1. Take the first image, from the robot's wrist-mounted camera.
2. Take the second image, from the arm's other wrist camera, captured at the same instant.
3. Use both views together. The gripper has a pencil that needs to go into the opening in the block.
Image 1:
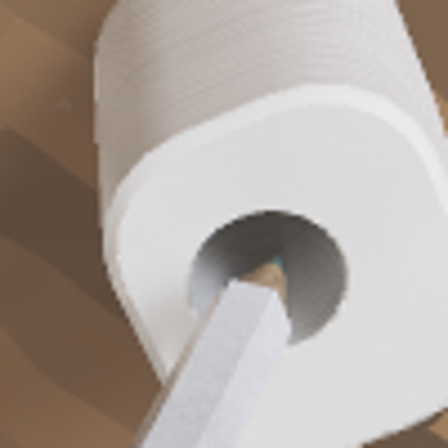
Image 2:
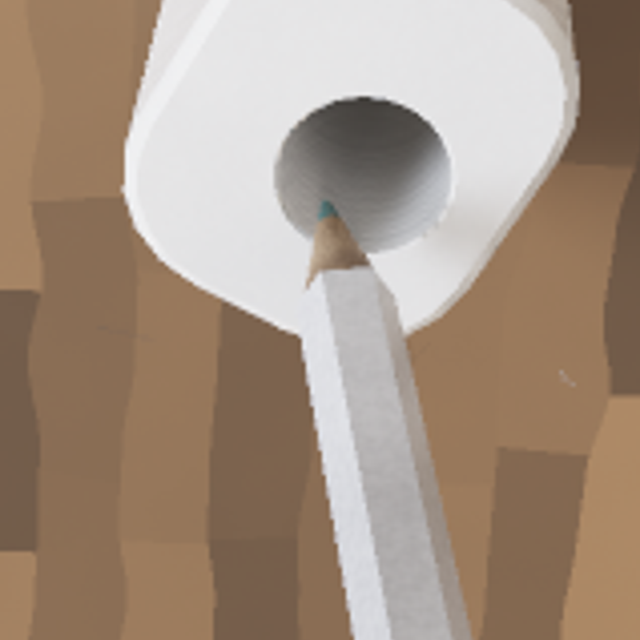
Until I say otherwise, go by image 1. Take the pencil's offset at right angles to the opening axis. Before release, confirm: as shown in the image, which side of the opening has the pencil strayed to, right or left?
Right
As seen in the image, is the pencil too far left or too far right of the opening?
Too far right
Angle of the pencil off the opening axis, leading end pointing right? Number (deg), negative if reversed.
17
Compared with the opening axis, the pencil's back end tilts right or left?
Left
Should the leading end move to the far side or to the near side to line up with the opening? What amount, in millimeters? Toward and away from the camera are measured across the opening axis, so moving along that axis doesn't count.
3.3 mm to the far side
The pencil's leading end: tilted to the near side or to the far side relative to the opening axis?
Far side
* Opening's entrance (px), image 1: (267, 284)
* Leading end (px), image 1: (278, 260)
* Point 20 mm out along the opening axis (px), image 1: (283, 389)
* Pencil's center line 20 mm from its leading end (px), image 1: (227, 360)
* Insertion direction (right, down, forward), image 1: [0.02, -0.59, 0.80]
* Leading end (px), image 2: (325, 203)
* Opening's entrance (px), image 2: (365, 178)
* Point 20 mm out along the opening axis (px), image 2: (359, 292)
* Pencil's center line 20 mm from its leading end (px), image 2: (359, 370)
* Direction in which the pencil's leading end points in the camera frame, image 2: [-0.19, -0.64, 0.75]
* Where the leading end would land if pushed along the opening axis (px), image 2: (326, 192)
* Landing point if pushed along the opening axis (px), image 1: (276, 251)
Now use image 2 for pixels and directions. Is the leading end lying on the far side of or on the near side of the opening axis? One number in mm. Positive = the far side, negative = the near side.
1.6
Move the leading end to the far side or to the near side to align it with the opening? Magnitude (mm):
1.6 mm to the near side
